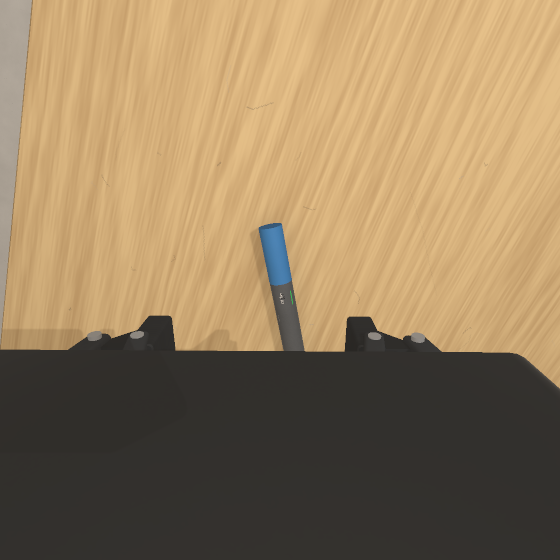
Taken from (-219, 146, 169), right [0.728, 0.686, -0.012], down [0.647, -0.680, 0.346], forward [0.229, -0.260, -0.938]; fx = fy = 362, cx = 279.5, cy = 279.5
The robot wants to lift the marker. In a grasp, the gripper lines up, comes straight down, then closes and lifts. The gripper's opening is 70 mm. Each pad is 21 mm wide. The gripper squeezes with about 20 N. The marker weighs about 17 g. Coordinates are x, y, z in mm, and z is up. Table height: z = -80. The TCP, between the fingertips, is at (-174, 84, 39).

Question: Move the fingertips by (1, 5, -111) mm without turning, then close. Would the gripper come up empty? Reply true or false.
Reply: false

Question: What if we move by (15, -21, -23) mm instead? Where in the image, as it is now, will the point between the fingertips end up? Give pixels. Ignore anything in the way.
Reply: (257, 362)

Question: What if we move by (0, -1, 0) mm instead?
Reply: (257, 344)

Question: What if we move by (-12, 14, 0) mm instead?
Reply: (262, 300)

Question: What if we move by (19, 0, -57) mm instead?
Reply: (290, 311)
